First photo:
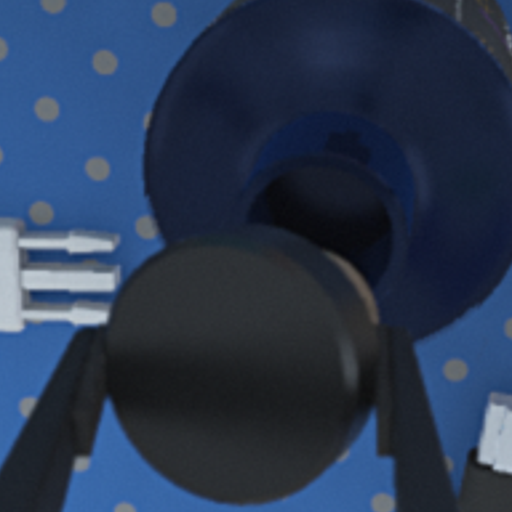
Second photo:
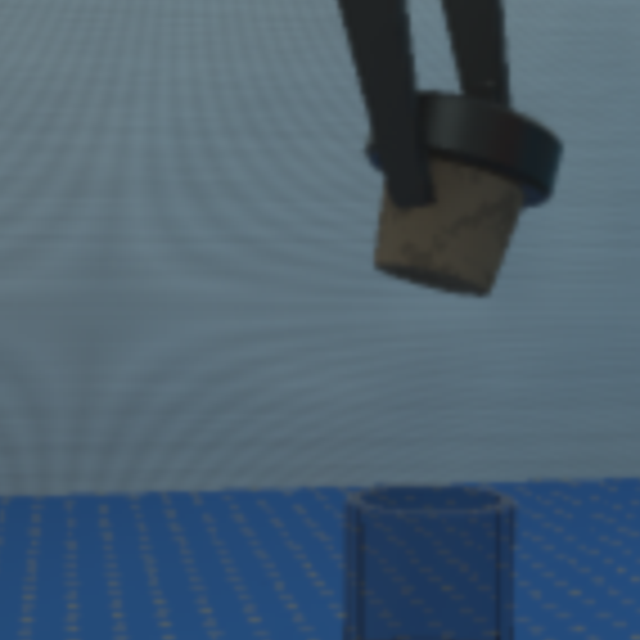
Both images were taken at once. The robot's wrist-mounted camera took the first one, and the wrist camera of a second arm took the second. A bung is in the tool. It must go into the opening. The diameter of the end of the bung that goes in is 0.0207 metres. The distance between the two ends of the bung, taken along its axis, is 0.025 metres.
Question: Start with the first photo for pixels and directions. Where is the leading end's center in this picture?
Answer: (307, 320)

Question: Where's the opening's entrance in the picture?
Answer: (318, 239)

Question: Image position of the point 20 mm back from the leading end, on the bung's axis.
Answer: (239, 363)

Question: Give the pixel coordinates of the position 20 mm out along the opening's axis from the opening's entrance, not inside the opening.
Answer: (303, 287)

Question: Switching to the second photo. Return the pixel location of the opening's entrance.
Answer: (430, 498)

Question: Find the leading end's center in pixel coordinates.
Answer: (431, 279)

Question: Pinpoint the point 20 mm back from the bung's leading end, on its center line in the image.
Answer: (463, 151)

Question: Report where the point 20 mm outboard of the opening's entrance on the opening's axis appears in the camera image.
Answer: (432, 364)

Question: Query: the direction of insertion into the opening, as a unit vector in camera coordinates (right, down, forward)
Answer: [-0.01, 1.00, 0.03]

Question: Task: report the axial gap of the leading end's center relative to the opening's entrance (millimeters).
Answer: 32.7 mm

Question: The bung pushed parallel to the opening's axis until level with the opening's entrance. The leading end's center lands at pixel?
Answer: (428, 500)

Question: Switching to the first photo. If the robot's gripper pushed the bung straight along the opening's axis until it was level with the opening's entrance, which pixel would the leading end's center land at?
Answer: (331, 235)

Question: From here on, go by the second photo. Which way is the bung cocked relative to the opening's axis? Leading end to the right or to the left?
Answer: Left

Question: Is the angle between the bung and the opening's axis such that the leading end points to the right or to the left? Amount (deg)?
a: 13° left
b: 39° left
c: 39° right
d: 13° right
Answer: a

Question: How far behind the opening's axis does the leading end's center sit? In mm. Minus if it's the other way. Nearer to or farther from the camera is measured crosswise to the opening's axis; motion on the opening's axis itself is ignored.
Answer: -1.9

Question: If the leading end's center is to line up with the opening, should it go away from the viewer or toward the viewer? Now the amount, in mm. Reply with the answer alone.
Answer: Away, 1.9 mm

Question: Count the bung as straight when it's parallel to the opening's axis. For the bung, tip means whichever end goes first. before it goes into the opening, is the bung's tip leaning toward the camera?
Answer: yes
